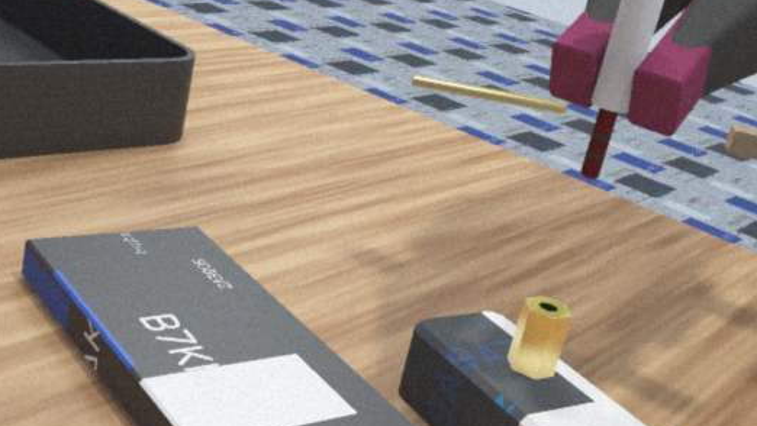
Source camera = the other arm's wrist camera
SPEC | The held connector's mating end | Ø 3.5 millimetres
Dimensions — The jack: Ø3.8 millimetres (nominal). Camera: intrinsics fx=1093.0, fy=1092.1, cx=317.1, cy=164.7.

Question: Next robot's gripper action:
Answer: It's lined up and straight, so push it straight in.
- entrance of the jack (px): x=548, y=307
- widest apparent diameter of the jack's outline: 20 px
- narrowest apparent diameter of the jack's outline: 8 px
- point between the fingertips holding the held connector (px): x=611, y=90
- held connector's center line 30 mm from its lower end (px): x=636, y=21
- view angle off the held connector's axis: 73.4 deg
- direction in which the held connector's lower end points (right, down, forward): [-0.20, 0.92, 0.33]
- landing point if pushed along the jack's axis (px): x=548, y=307
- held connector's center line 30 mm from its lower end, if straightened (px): x=636, y=21
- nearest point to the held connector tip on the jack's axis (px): x=588, y=176
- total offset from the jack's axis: 0.1 mm
